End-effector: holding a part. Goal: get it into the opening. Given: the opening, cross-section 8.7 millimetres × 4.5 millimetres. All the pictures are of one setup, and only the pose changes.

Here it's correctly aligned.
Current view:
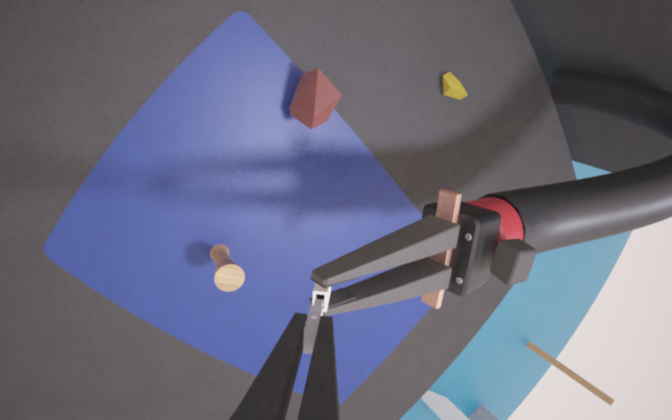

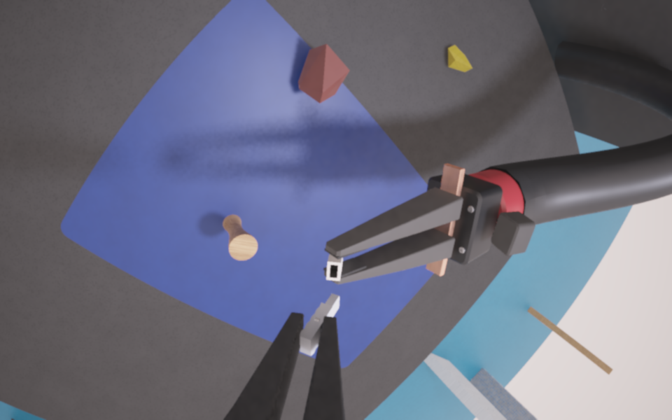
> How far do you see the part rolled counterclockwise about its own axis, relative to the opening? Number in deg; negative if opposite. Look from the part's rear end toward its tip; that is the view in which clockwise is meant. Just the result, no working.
-1

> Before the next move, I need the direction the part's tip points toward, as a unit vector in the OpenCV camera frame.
[0.41, -0.45, 0.79]

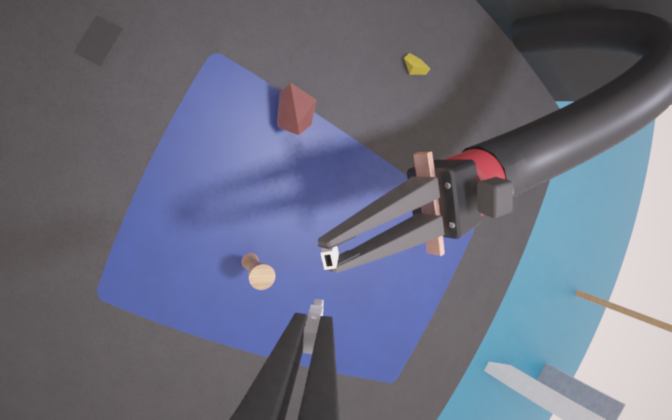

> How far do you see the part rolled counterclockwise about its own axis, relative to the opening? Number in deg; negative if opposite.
-15

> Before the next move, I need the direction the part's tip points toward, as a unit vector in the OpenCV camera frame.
[0.08, -0.26, 0.96]

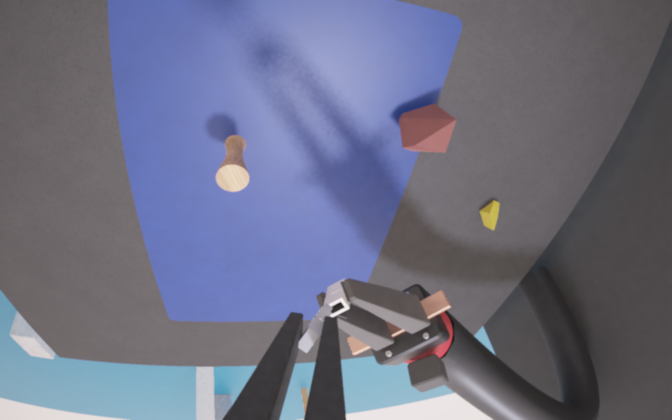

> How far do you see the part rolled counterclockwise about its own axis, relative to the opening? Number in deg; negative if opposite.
26

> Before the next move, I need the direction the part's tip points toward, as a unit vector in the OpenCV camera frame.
[0.21, -0.15, 0.97]

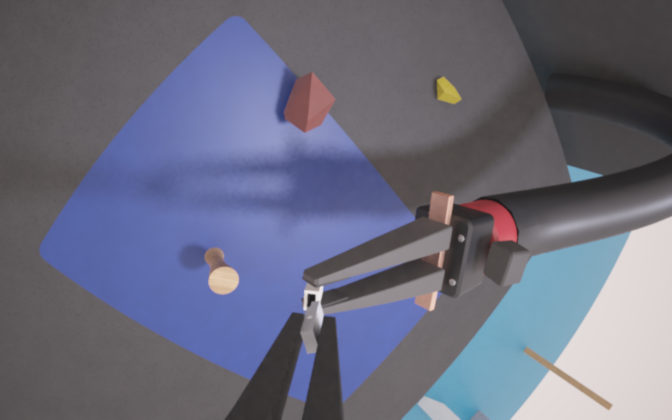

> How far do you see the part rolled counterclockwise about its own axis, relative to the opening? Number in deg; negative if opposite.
18

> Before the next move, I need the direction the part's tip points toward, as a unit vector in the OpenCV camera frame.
[0.05, -0.21, 0.98]

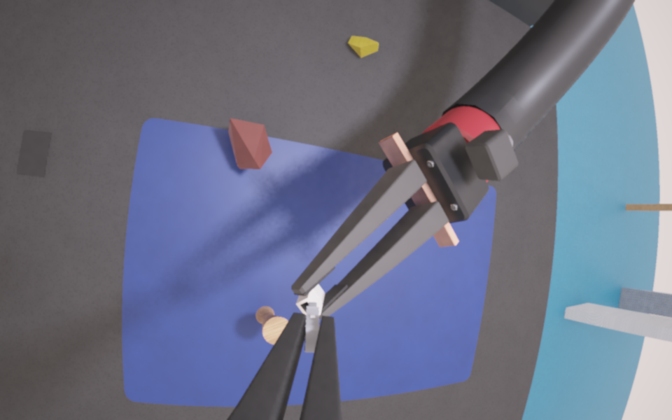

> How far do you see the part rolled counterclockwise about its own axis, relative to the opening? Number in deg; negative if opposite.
-37

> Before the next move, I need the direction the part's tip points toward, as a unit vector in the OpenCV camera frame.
[-0.05, -0.17, 0.98]
